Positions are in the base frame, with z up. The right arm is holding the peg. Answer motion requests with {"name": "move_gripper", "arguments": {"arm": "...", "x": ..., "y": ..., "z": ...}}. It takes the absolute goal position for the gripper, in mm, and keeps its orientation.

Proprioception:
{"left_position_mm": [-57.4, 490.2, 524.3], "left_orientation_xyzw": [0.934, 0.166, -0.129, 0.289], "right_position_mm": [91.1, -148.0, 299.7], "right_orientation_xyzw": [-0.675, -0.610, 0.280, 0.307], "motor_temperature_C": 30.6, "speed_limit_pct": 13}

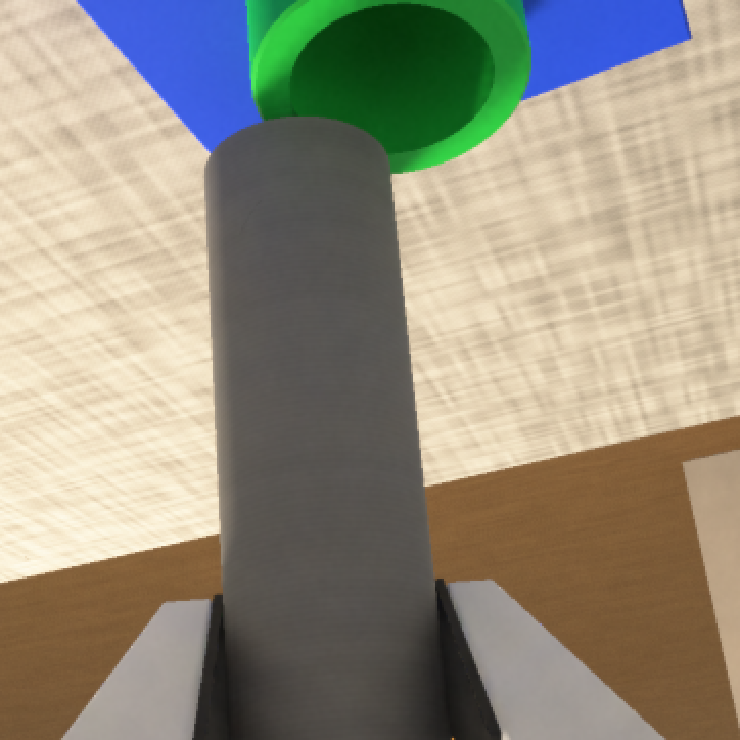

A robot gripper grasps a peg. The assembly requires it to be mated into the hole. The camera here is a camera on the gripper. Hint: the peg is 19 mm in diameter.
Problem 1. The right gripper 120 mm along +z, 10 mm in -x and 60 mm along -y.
{"name": "move_gripper", "arguments": {"arm": "right", "x": 81.1, "y": -208.0, "z": 419.7}}
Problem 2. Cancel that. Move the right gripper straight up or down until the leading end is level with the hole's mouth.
{"name": "move_gripper", "arguments": {"arm": "right", "x": 91.1, "y": -148.0, "z": 298.7}}
